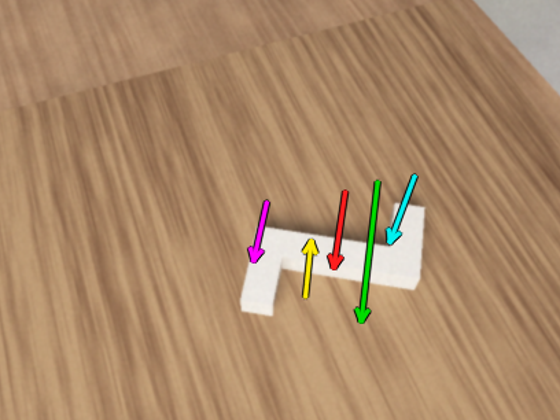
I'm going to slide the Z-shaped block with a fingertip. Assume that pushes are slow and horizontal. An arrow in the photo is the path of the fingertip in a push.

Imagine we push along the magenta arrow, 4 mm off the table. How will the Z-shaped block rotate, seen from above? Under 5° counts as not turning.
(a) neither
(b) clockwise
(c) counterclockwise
c
